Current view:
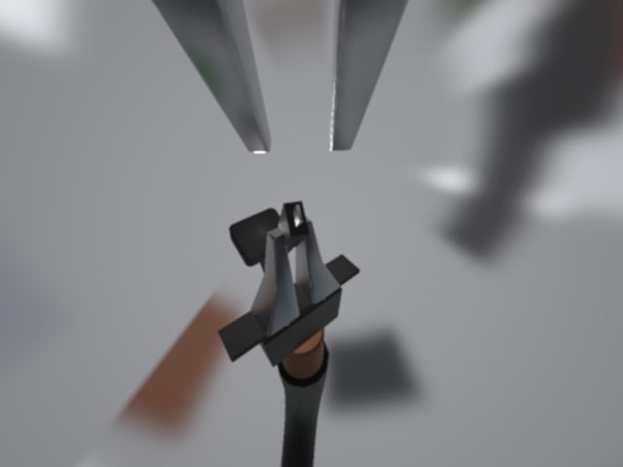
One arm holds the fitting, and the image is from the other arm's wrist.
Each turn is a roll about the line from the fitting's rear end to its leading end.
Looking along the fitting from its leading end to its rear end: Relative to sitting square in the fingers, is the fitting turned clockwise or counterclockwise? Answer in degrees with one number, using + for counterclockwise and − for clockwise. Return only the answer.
-18
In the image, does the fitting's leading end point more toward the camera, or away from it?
toward
